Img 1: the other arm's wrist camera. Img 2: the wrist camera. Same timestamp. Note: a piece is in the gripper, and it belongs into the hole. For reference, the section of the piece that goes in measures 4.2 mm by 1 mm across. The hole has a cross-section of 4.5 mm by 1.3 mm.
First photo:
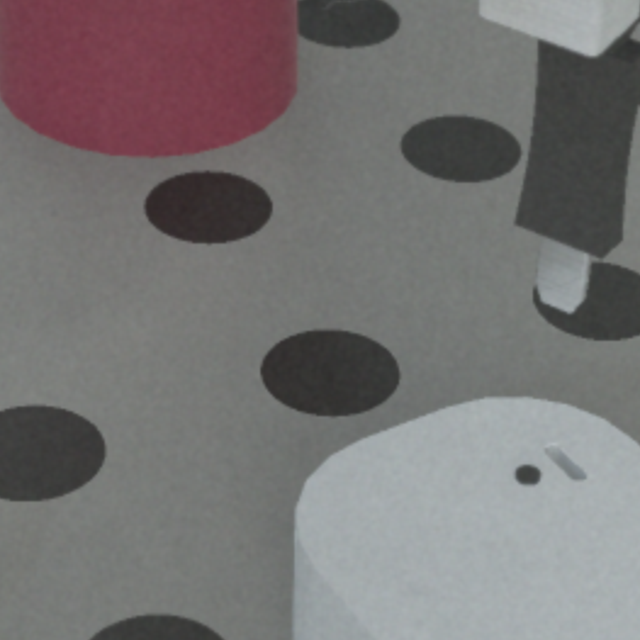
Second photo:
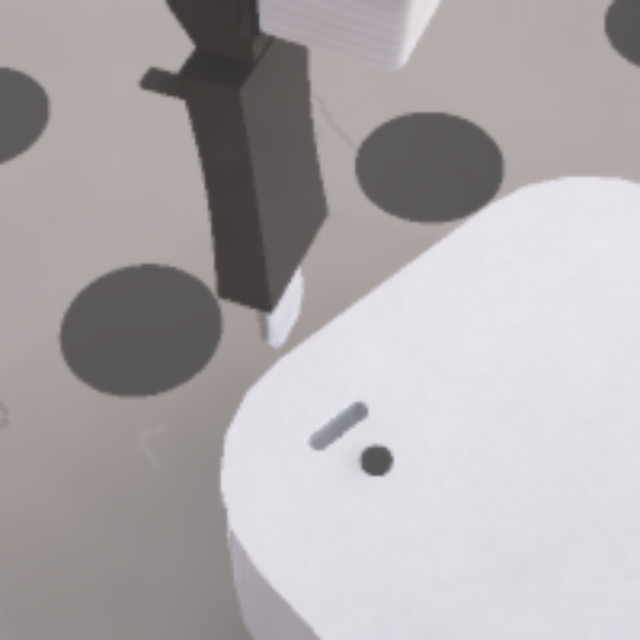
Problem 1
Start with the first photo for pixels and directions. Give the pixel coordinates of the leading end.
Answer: (557,305)
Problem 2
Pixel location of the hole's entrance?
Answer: (565,462)
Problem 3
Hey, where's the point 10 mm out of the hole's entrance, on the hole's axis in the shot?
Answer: (578,360)
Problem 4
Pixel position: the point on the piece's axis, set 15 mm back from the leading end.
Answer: (582,132)
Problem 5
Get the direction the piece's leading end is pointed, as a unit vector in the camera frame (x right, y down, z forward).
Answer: [-0.10, 0.80, 0.59]
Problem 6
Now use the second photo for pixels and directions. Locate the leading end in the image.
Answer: (284,330)
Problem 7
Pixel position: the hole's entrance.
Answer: (338,425)
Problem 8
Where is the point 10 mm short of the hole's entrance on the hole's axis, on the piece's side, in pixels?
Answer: (333,328)
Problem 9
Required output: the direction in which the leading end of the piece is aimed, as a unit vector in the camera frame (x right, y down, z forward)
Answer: [0.07, 0.73, 0.68]
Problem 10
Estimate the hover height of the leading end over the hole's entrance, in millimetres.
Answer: 12.8
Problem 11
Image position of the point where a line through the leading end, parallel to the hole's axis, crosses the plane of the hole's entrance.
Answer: (294,455)
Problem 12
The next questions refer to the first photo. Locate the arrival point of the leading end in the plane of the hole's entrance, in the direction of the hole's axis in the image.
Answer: (542,436)
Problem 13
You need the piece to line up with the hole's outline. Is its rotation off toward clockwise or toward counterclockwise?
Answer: It's off toward counterclockwise.
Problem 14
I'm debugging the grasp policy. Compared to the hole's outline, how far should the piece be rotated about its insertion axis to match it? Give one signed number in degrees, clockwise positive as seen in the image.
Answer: 25°
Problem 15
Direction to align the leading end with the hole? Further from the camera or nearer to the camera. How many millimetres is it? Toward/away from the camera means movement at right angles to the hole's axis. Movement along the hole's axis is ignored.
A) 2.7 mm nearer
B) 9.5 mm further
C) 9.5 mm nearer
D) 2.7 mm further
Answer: A
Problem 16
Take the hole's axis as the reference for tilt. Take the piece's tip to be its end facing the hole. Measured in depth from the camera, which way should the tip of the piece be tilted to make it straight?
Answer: Away from the camera
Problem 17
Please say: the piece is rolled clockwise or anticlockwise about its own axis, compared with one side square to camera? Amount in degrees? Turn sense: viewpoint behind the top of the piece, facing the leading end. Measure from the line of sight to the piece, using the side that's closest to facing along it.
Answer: 24° clockwise
